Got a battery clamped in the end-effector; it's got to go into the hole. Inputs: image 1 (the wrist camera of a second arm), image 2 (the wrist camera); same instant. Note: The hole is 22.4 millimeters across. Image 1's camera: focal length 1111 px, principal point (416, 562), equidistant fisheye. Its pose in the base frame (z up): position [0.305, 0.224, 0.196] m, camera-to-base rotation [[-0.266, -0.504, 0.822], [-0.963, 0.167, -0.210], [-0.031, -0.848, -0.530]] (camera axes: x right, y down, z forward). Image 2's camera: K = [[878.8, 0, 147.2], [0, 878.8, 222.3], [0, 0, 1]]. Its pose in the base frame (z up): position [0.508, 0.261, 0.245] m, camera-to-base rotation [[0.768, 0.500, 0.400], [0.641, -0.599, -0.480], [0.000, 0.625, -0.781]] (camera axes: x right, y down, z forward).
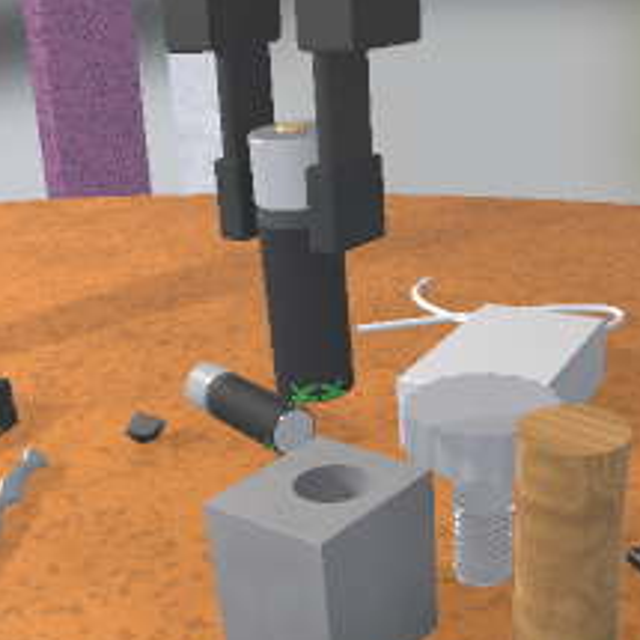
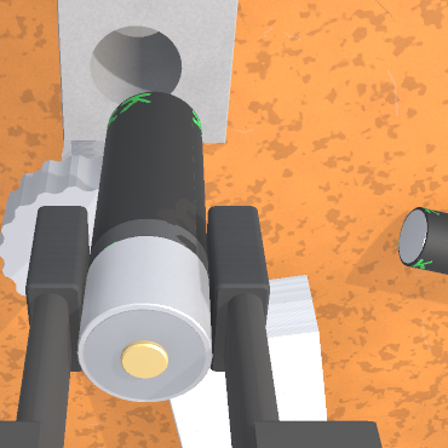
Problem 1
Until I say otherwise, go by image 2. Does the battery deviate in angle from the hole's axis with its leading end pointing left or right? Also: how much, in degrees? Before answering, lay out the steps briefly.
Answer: Leading end at (154, 133)
50 mm back along its center line: (148, 275)
If it were straight, that would be at (156, 289)
The difference has a component of 8.2 px left
At about 5.73 px/mm, that's 8.2 / 5.73 = 1.4 mm
Its rear end leans asin(1.4 / 50) = 2° that way, so its leading end points right
Final answer: 2° right

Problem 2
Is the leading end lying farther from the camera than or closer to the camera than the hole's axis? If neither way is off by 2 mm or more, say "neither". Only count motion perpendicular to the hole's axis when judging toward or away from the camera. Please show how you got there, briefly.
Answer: Image 2: leading end at (154, 133), hole at (136, 68)
Image 1: leading end at (315, 385), hole at (332, 483)
Let g be the gap along the axis, d the offset away from image 2's camera, and s the offset to the right in image 2
s ≈ 4.3 mm
In image 2 it looks 14.2 mm out along the axis: 0.48 g + 0.88 d - 0.02 s = 14.2
In image 1 it looks 26.4 mm out along the axis: 0.89 g + 0.35 d + 0.3 s = 26.4
Solving: g = 27.8 mm, d = 1.1 mm
Final answer: neither

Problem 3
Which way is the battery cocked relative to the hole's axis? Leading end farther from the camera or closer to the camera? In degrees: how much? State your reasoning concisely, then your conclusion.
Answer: If it were straight, the battery would be seen about 33° from end-on
It's seen about 29° from end-on
Its rear end leans 33 - 29 = 4° closer to the camera, so its leading end points farther from the camera
Final answer: 4° farther

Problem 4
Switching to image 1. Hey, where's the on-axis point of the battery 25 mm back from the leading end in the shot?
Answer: (307, 299)

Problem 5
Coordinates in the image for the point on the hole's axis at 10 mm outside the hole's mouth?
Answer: (330, 450)

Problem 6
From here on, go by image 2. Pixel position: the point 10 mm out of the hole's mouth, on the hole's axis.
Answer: (135, 88)

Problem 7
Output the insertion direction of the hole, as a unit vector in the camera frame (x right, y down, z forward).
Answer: [0.00, -0.63, 0.78]

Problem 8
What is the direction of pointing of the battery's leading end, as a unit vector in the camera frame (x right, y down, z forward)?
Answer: [0.03, -0.58, 0.82]

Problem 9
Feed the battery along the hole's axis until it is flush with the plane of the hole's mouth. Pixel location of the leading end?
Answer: (153, 71)

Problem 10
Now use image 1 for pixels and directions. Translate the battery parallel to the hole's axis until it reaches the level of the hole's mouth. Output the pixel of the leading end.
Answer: (322, 478)
